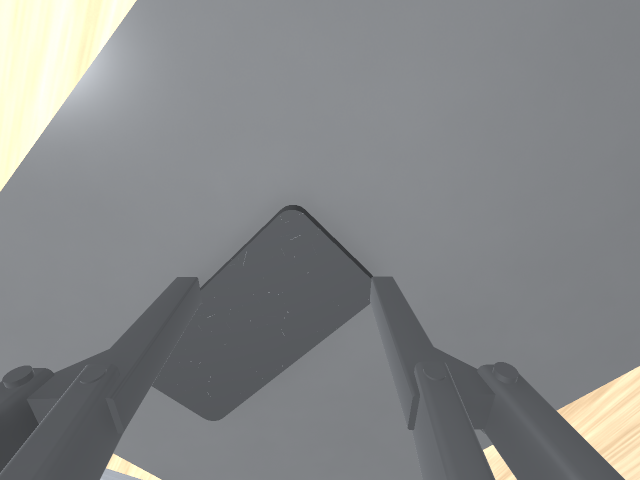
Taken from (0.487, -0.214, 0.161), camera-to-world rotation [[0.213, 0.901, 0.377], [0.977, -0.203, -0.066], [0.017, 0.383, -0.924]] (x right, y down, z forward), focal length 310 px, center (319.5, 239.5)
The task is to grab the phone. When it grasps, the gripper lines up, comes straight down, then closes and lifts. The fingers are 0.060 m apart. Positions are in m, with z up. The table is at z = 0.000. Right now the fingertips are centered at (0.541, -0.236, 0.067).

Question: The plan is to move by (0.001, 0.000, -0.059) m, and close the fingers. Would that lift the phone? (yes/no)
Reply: no

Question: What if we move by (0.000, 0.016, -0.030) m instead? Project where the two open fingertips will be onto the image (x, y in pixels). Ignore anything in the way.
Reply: (257, 246) and (393, 246)

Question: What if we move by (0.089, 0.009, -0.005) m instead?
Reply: (289, 438) and (416, 436)
